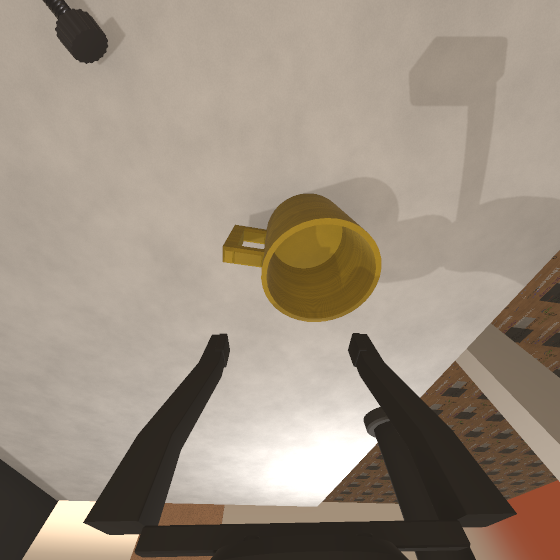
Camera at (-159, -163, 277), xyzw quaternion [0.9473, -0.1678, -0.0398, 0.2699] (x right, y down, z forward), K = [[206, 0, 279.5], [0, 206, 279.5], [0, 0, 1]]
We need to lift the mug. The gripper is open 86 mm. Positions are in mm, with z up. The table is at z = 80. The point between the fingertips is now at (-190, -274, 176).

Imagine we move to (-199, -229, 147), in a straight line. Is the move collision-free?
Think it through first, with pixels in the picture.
Path of the gripper's tip: (289, 341) to (255, 275)
Height above the table: 96 mm to 67 mm
After 25 mm, a finger hits the mug at (335, 318).
Answer: No.

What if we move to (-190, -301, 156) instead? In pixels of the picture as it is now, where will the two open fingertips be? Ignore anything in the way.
(248, 344) and (348, 344)

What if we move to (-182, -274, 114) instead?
(248, 289) and (337, 290)

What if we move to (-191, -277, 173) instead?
(229, 342) and (347, 342)

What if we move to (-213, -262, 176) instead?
(191, 338) and (314, 338)
